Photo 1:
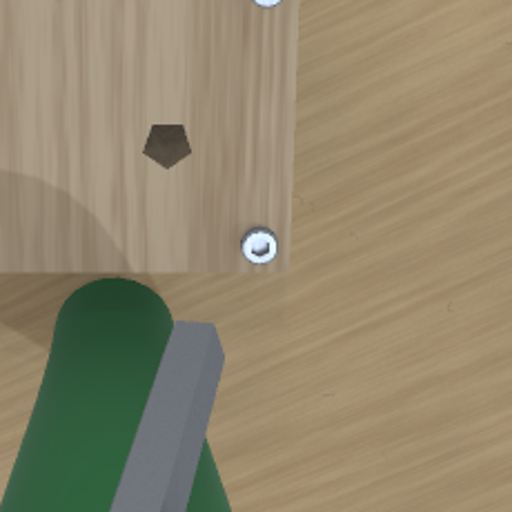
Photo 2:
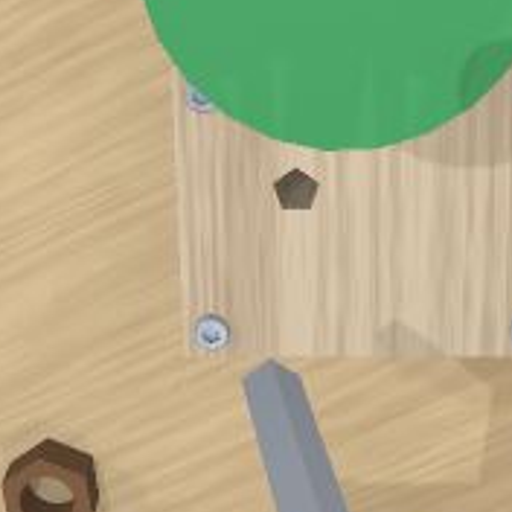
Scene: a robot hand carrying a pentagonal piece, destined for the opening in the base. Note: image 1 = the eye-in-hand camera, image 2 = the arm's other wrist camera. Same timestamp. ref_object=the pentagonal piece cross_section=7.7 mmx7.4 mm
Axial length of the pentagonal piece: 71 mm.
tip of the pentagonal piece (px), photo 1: [194, 344]
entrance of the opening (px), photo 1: [167, 145]
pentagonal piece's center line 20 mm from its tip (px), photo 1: [171, 422]
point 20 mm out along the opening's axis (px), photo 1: [171, 184]
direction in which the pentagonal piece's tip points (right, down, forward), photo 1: [0.18, -0.32, 0.93]
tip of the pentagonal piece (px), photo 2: [270, 385]
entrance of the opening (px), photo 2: [296, 190]
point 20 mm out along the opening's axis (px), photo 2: [292, 227]
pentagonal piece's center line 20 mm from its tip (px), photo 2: [292, 457]
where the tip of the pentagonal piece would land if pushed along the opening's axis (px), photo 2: [292, 194]
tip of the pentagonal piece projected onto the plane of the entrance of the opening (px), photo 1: [171, 141]
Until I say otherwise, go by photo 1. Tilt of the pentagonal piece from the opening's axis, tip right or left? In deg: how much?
right, 11 degrees
